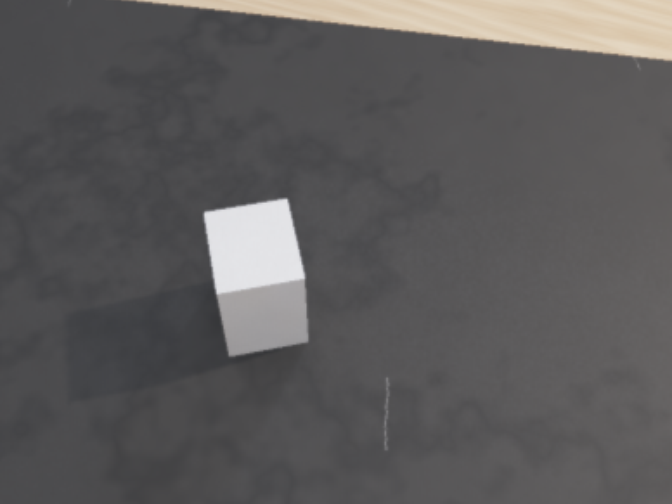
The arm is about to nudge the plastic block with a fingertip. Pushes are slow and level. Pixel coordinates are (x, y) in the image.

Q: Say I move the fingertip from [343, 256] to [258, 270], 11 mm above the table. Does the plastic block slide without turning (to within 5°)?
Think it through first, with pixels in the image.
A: In the image, it goes mostly left.
The center of mass is at [257, 279]. Projected to the push's height, it's at [259, 293].
The push's line passes above the center of mass.
Pushing left, above the center of mass, turns it counterclockwise.
Answer: No.
